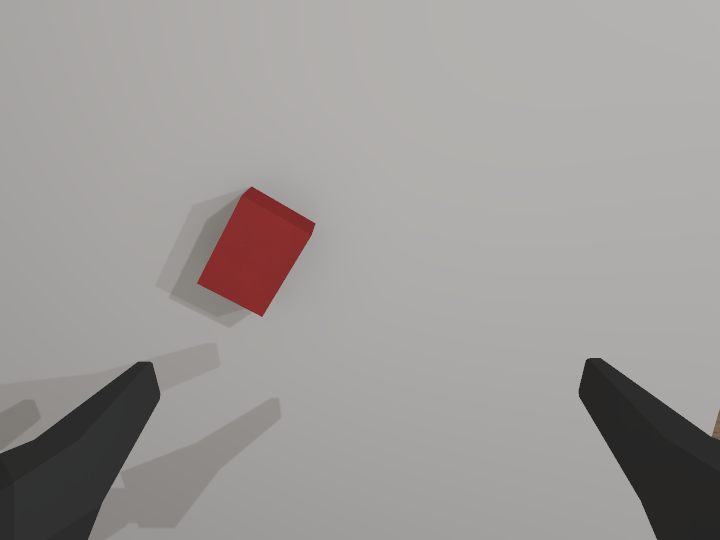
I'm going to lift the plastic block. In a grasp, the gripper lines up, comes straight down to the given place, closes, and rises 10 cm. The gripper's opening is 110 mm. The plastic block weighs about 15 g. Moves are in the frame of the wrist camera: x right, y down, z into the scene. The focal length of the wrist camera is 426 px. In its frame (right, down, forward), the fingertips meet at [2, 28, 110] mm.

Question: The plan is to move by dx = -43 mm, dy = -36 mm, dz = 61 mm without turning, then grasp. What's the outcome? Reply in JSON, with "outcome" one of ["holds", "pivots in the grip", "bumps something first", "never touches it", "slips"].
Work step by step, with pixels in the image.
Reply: Open fingertips: [122, 250] and [395, 246]
Their height above the table: 5 mm
Way in: clear.
The fingers overlap it by 9 mm from their tips.
Width at the pads: 41 mm
Once gripped, the pads press on it about 10° from head-on.
Weight: about 15 g
Center of mass: [256, 253], 1 mm horizontally from the middle of where it's gripped
The pads can hold that.
Answer: {"outcome": "holds"}
